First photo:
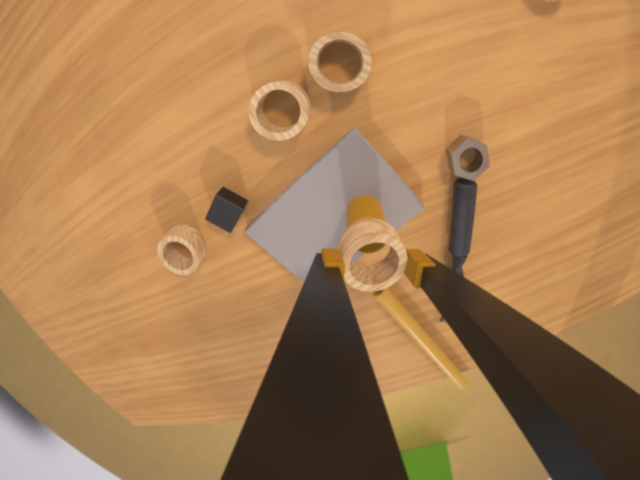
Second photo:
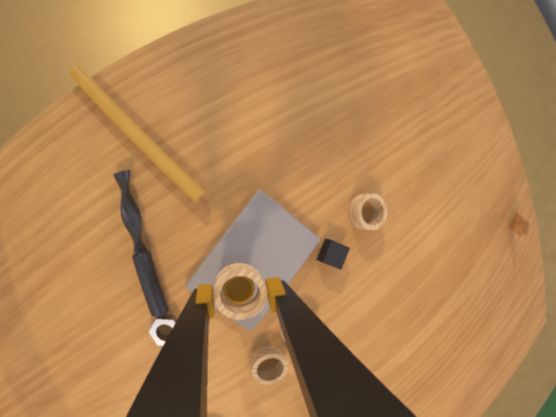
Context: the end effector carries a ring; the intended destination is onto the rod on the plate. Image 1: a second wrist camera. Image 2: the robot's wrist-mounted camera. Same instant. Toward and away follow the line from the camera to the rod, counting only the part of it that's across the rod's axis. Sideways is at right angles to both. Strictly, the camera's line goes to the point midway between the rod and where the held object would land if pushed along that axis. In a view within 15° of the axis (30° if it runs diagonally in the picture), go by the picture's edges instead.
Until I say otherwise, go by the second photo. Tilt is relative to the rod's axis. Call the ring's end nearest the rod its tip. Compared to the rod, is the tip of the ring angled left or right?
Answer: Right.
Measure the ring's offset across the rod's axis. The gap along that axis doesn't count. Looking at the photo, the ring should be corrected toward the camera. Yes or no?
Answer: No
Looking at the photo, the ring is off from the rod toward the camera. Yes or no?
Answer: Yes
